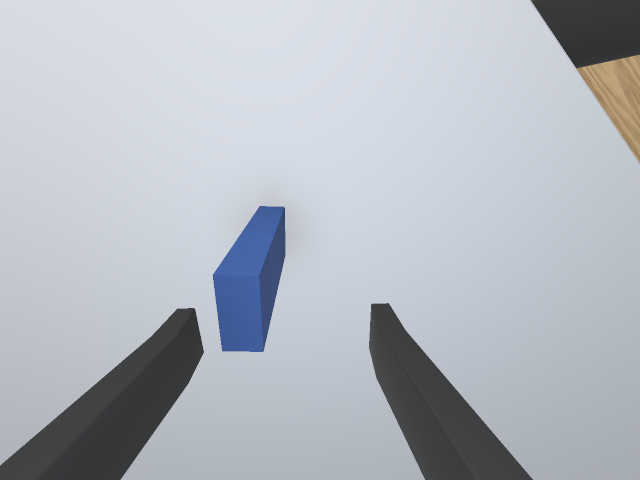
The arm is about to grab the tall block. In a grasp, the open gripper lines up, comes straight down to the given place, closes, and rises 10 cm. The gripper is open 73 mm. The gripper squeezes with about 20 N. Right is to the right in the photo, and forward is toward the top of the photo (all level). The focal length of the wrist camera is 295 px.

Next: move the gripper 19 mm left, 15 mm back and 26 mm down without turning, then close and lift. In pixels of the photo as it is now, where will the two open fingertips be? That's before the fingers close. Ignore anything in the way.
(186, 322) and (324, 319)

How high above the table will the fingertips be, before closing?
87 mm

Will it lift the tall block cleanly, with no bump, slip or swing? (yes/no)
yes

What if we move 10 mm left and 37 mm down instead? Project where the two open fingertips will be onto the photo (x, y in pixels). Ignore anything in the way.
(206, 287) and (340, 284)

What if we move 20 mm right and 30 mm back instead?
(251, 383) and (407, 379)
